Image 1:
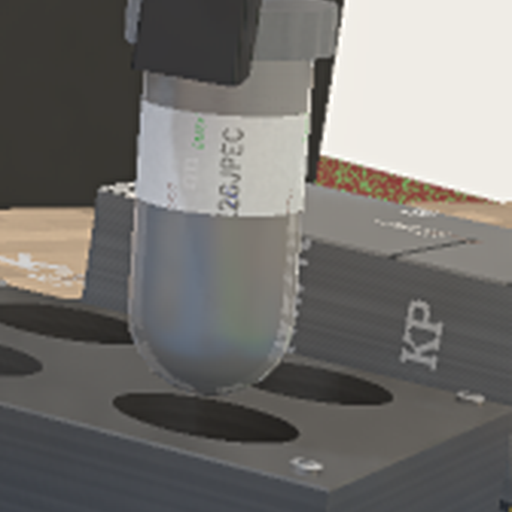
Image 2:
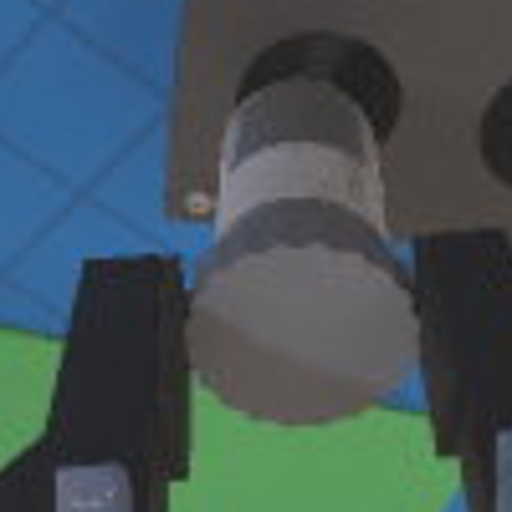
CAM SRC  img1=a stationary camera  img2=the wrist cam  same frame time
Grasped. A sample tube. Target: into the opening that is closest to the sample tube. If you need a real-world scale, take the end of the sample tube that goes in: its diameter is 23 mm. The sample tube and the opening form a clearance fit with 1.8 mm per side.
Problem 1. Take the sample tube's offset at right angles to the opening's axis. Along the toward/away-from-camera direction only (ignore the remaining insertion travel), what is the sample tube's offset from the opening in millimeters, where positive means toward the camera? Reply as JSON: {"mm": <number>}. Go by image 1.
{"mm": 3.5}
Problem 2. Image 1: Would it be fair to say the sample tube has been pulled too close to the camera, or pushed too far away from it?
pulled
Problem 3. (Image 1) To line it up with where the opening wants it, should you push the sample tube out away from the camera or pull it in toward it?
Push out
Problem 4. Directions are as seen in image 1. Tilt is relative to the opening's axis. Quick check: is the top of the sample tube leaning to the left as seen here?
Yes.
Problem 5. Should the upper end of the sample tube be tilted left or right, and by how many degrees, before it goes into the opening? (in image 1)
Right, 5 degrees
